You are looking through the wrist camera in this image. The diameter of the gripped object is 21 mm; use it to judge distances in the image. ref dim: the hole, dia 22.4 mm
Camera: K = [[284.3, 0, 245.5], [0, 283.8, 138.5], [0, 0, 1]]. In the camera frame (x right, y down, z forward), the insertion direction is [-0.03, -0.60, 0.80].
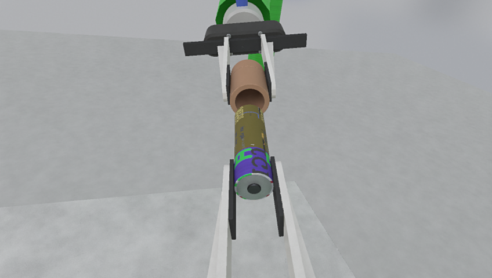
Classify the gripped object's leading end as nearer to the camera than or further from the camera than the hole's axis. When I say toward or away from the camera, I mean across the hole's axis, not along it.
further

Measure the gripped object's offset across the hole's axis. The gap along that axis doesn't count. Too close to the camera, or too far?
Too far.
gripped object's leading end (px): [249, 116]
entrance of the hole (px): [249, 102]
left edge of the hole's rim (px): [235, 103]
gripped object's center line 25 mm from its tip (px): [250, 137]
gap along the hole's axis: 0.0135 m
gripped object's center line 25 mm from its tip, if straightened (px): [250, 137]
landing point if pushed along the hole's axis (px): [248, 107]
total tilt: 0°
